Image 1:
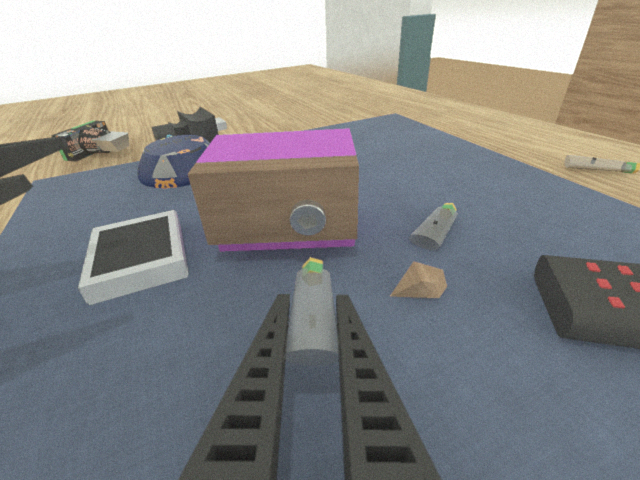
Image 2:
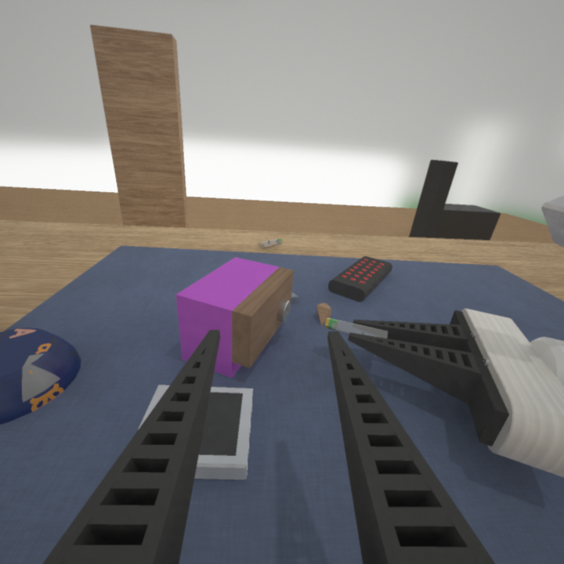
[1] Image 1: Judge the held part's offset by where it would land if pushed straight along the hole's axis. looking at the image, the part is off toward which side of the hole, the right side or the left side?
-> the right side
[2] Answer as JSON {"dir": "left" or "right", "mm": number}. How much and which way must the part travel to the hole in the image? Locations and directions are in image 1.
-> {"dir": "left", "mm": 3.1}
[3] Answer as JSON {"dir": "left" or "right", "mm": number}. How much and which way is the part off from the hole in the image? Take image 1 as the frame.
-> {"dir": "right", "mm": 3.1}
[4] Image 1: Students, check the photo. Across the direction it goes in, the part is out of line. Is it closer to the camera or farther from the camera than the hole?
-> Farther
